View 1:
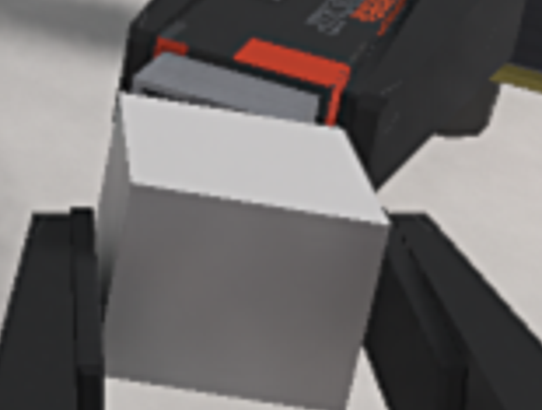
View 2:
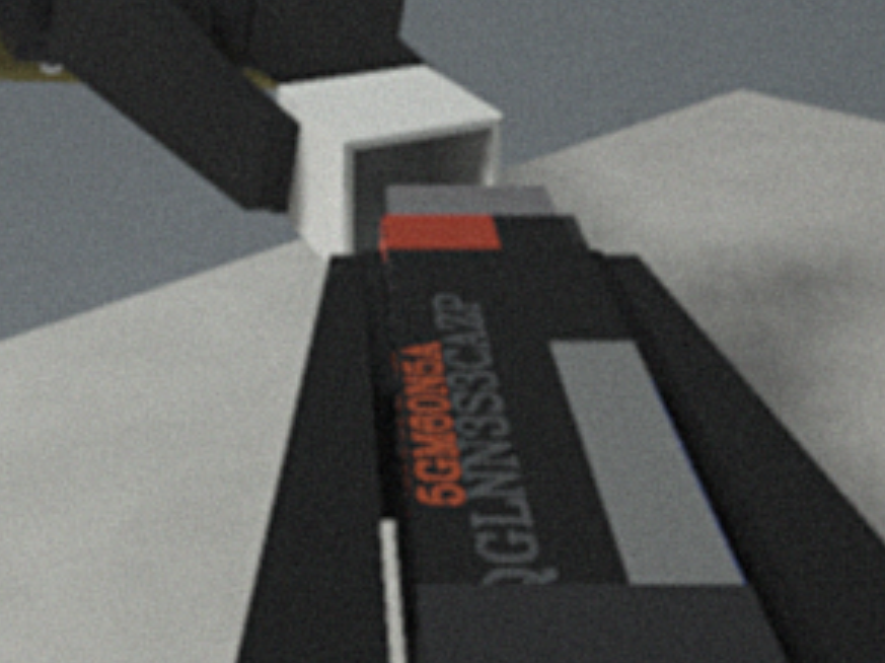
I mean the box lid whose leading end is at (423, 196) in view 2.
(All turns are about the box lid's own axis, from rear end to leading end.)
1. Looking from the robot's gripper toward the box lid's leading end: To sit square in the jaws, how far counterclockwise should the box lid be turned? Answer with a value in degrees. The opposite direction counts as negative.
10
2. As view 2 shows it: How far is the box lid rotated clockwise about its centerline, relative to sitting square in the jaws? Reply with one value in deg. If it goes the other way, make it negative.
-10
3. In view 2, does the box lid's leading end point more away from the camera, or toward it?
toward
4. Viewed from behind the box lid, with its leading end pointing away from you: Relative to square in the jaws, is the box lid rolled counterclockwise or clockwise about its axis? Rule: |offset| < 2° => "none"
clockwise
